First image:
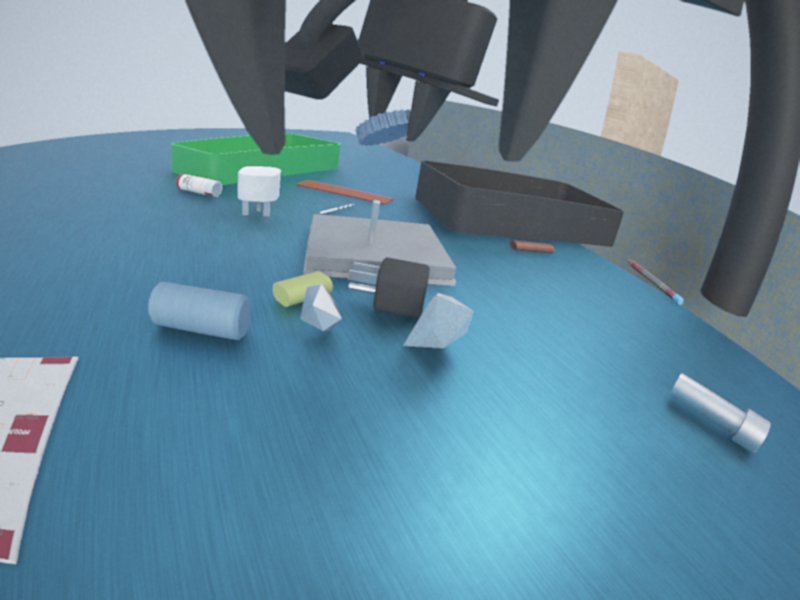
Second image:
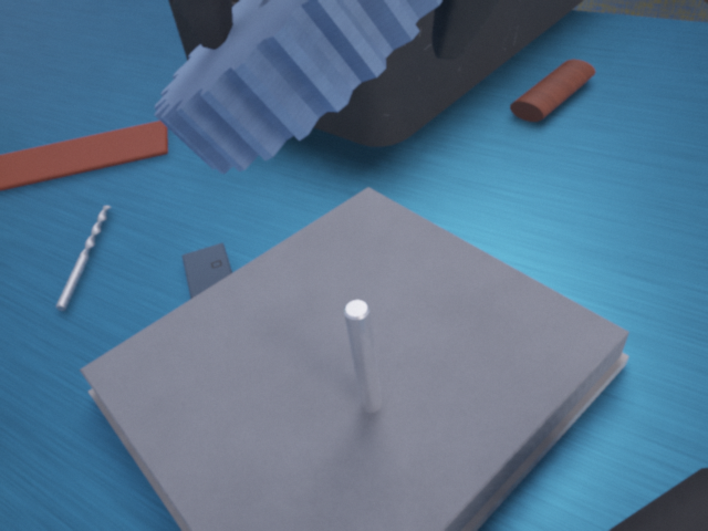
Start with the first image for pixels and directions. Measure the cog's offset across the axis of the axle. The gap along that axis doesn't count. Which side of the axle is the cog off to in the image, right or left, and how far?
Right, 2.2 mm

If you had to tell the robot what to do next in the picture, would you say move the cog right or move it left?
I'd say move it left.

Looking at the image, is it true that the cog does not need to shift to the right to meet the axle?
Yes

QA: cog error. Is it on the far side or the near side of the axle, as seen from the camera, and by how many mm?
Far side, 2.6 mm

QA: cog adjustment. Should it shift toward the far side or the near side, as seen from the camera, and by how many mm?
Near side, 2.6 mm

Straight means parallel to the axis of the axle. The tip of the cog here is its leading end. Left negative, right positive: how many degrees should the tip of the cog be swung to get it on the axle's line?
-24°

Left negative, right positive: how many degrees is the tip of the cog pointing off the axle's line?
24°

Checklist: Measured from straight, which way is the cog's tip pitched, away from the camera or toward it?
The tip is pitched 21° toward the camera.
